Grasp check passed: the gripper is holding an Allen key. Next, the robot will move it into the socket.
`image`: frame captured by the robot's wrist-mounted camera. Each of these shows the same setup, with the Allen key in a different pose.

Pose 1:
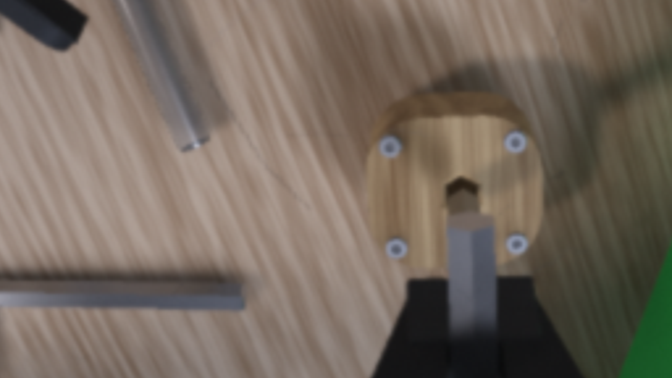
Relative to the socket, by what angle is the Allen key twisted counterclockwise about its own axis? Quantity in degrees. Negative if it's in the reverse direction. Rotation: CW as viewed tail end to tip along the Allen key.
0
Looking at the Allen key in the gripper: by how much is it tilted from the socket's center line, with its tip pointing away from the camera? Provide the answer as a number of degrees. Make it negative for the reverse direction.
0
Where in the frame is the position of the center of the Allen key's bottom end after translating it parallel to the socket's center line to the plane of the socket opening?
(462, 194)

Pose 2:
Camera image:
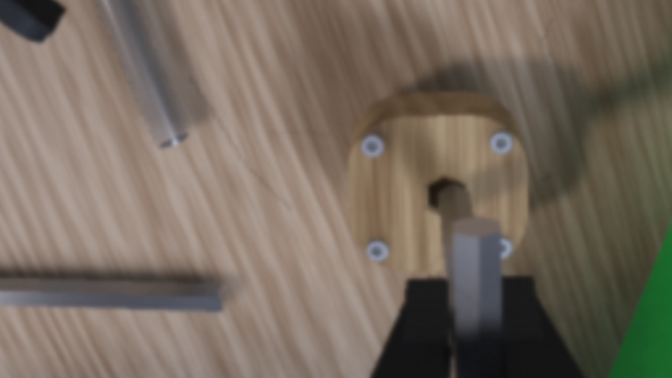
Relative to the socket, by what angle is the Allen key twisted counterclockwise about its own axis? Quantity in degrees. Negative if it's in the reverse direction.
0
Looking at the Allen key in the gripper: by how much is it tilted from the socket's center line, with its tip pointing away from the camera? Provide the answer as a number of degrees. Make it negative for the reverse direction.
-2
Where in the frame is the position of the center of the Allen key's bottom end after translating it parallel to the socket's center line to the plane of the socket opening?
(453, 198)

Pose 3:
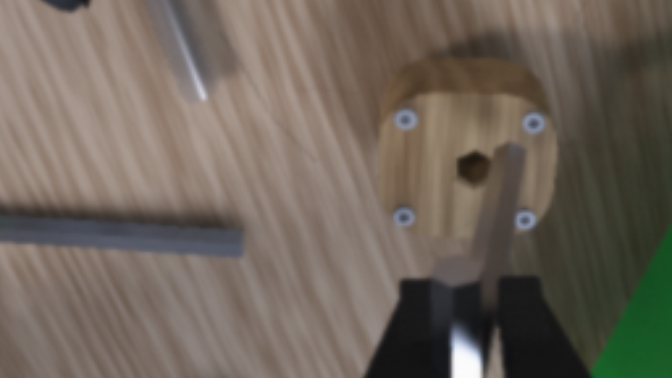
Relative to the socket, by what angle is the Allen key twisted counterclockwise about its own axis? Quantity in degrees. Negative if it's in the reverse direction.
3
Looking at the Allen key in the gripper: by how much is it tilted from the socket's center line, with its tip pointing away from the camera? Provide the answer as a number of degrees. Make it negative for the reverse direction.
-3
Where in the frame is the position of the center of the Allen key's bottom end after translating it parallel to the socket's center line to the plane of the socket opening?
(508, 142)

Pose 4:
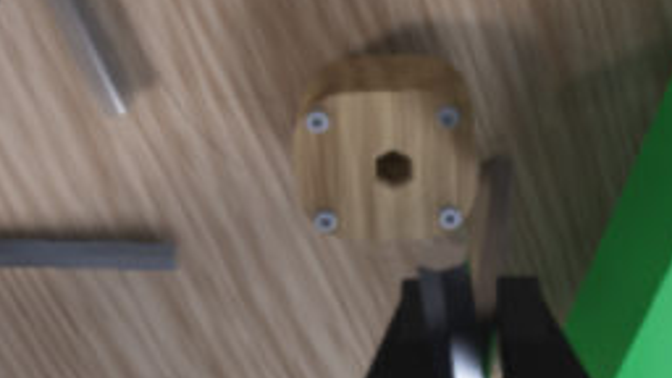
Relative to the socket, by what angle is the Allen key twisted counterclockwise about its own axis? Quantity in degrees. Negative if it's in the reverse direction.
6
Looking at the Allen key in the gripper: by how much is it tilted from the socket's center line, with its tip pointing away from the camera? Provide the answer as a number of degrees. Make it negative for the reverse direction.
0
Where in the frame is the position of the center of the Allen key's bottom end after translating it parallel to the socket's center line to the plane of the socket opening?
(498, 167)

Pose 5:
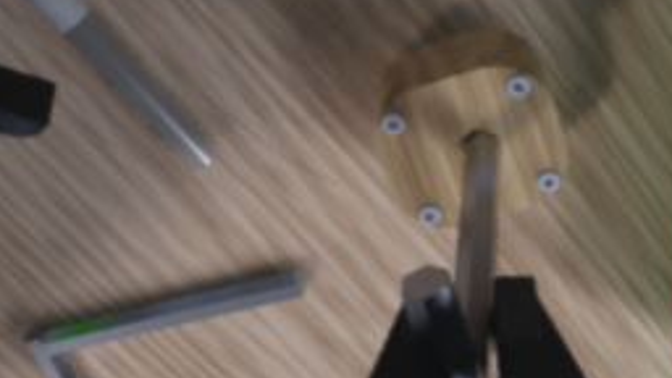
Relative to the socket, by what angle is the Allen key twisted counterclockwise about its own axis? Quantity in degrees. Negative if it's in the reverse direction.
-4
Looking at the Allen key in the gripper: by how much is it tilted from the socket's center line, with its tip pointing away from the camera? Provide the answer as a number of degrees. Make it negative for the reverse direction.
-3
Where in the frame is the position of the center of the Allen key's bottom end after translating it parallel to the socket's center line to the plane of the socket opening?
(482, 143)

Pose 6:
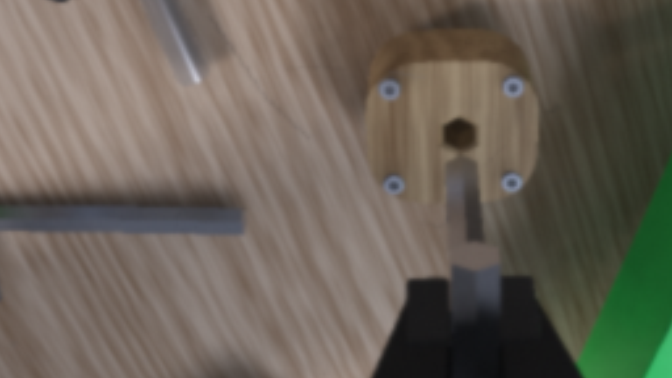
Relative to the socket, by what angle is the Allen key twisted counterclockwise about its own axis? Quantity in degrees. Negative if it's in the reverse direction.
0
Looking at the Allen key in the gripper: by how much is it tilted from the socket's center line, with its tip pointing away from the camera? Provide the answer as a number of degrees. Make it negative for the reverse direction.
0
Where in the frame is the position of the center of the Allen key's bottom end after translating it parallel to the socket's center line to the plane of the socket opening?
(459, 135)

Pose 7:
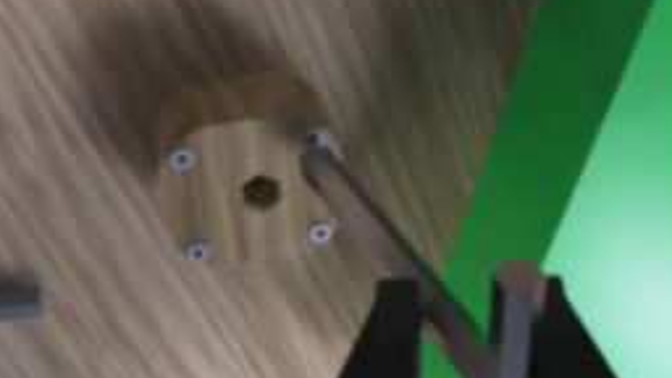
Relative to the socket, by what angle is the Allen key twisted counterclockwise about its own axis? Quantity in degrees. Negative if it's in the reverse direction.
0
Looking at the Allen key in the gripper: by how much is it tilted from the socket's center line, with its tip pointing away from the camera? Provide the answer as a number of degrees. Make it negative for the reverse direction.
-5
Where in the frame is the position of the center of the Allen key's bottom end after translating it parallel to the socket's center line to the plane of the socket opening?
(310, 149)
